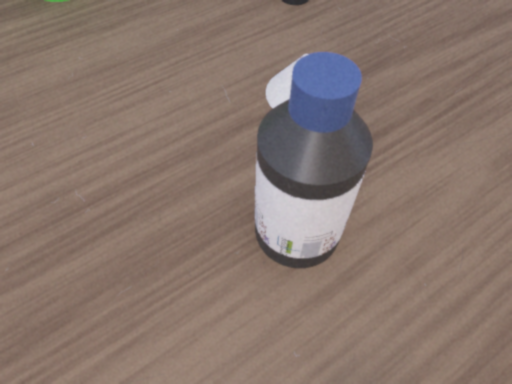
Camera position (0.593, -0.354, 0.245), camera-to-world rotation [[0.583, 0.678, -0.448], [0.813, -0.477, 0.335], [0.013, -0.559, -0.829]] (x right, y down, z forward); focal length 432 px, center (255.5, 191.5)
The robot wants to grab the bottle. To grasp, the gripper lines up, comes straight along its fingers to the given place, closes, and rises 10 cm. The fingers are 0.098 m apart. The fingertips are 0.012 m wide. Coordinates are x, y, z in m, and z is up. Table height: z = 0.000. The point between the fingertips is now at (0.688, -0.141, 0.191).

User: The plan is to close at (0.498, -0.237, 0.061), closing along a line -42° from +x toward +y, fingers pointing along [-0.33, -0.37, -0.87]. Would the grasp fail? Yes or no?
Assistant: No
